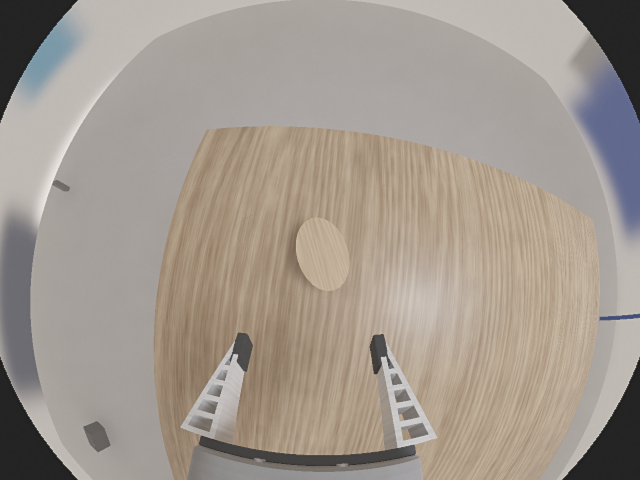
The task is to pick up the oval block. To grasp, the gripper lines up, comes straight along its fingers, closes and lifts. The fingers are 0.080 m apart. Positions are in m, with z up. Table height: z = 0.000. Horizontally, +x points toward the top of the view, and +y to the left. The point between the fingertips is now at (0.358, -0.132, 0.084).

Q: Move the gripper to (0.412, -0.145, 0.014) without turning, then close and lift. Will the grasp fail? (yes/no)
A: no

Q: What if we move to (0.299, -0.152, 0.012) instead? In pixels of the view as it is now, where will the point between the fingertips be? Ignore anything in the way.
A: (335, 378)

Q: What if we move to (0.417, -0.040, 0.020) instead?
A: (226, 263)

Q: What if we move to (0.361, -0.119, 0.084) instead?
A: (290, 338)

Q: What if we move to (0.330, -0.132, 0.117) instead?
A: (305, 404)
